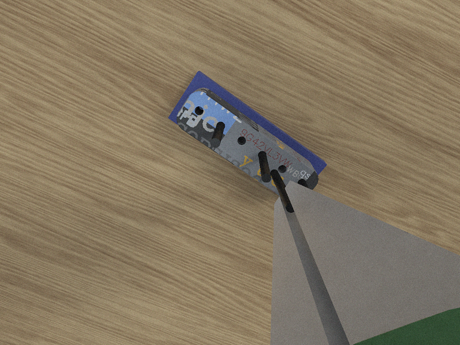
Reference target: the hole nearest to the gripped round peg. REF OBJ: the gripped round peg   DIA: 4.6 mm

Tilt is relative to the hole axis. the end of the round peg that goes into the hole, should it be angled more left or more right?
right
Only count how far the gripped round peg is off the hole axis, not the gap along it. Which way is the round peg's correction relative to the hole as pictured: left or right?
Right
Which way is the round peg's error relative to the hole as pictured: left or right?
Left
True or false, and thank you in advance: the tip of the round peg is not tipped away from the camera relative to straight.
False
